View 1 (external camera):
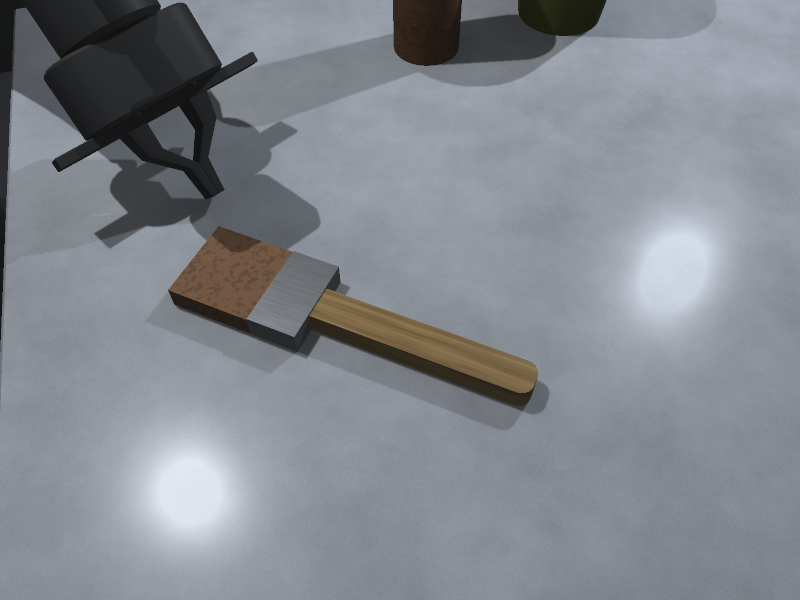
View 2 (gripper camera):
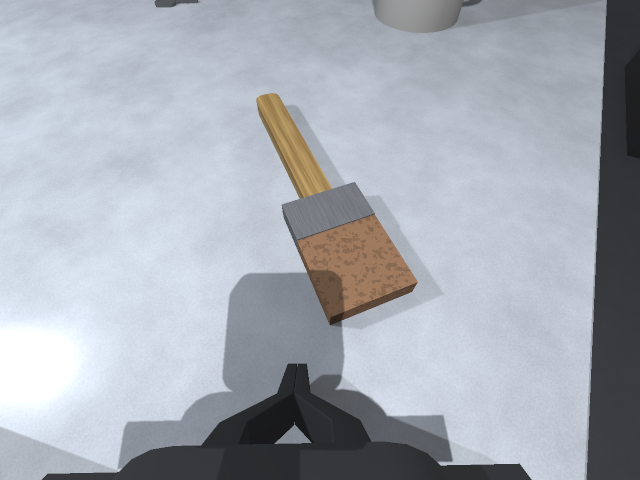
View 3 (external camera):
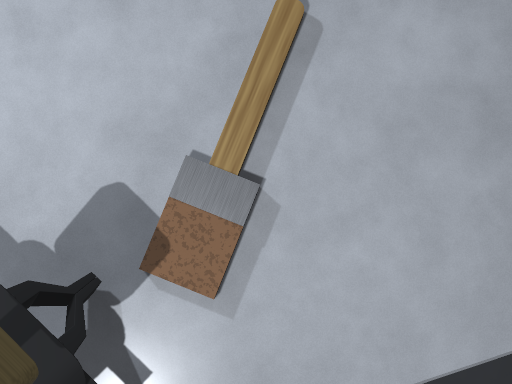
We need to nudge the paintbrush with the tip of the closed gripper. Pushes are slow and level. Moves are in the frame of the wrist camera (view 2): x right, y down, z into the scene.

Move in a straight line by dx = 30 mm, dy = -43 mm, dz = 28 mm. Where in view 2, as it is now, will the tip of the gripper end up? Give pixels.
(360, 270)

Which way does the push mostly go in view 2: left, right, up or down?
up

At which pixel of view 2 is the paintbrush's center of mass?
(318, 199)

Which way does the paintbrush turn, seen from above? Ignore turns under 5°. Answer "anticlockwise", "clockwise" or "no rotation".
anticlockwise

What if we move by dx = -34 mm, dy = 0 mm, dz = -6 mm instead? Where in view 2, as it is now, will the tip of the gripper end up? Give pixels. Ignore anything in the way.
(212, 384)

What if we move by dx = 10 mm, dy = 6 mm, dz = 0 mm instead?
(320, 393)

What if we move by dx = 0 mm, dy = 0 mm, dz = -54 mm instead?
(281, 476)

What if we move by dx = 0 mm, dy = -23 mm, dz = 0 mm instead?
(297, 323)
